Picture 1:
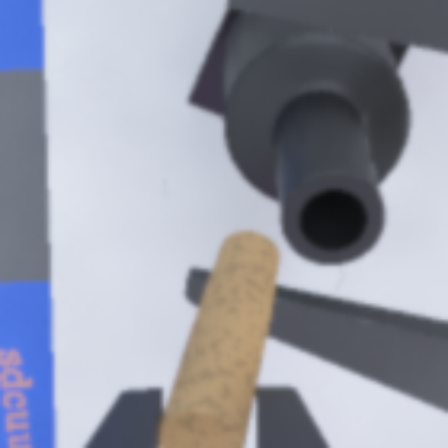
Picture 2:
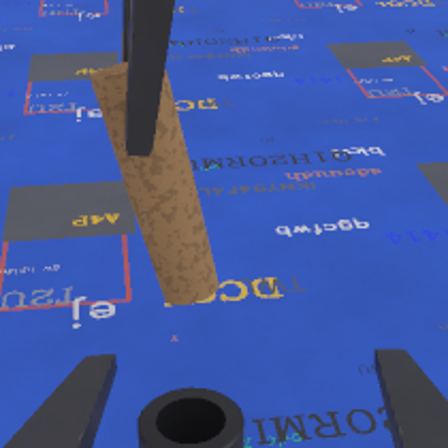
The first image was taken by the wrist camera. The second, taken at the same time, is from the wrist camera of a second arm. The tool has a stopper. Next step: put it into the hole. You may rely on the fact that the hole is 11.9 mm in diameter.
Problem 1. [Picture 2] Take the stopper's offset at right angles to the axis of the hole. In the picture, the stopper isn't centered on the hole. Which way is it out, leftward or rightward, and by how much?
Rightward, 0.8 mm

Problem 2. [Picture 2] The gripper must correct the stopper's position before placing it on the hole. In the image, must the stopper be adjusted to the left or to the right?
To the left

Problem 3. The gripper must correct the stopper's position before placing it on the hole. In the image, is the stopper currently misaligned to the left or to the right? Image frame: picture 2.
To the right

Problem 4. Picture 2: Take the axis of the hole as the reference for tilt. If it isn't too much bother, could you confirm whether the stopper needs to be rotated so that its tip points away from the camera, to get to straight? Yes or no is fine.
Yes

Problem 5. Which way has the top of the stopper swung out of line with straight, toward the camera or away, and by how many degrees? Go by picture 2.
Away from the camera, 10°

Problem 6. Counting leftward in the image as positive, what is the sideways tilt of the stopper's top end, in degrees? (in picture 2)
13°

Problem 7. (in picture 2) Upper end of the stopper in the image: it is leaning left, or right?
left

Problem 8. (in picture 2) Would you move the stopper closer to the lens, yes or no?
Yes

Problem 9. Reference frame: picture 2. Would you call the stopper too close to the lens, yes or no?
No
